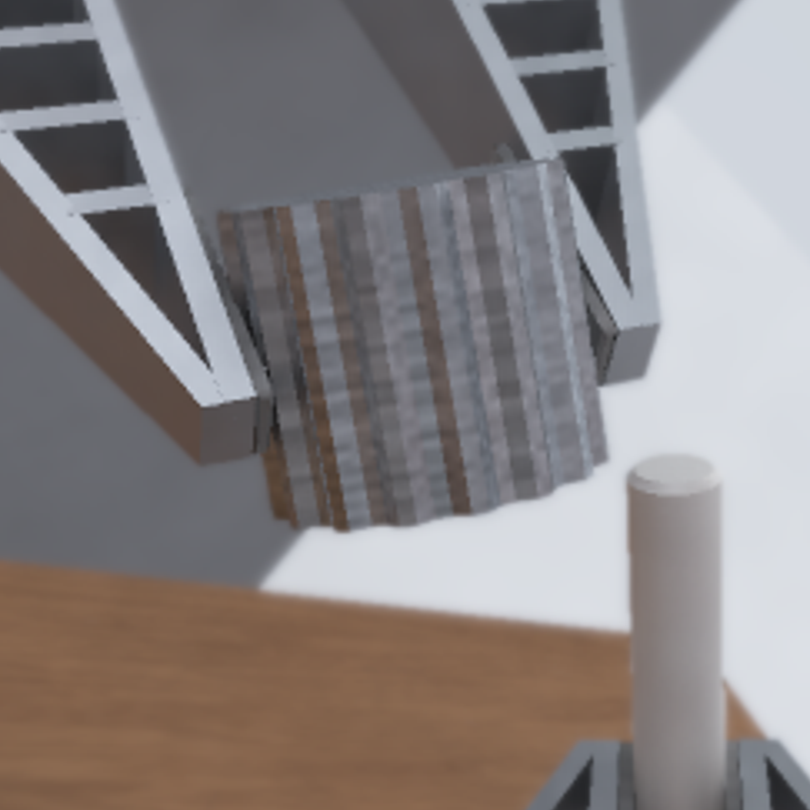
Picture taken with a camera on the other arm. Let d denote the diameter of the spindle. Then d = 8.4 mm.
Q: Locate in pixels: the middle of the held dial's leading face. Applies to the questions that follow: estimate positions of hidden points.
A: (442, 482)

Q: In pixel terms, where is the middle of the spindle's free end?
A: (673, 467)

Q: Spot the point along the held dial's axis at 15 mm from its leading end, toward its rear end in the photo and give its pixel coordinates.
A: (410, 297)

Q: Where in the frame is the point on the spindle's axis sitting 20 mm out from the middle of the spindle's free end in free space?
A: (670, 241)

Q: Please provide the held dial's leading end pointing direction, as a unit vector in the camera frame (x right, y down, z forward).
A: [0.15, 0.97, 0.17]

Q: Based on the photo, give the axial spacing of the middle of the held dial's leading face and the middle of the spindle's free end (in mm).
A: 3

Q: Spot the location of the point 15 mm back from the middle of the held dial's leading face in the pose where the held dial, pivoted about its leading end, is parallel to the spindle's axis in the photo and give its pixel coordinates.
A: (430, 302)

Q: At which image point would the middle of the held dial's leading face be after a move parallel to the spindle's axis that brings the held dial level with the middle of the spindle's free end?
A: (444, 520)

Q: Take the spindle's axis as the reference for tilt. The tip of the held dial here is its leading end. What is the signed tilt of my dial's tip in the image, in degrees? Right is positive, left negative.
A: 7°

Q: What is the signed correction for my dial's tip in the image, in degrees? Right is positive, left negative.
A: -7°

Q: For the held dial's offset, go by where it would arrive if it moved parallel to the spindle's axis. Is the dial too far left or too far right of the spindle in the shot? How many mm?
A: Left, 19 mm

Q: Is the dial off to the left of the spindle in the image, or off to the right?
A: It's off to the left.

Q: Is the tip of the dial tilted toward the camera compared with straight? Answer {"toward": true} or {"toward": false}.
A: {"toward": true}

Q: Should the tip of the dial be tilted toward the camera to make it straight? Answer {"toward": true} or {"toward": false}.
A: {"toward": false}

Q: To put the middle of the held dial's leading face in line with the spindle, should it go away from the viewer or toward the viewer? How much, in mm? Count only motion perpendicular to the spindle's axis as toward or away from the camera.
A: 9 mm away

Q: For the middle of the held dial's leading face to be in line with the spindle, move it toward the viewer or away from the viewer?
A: Away
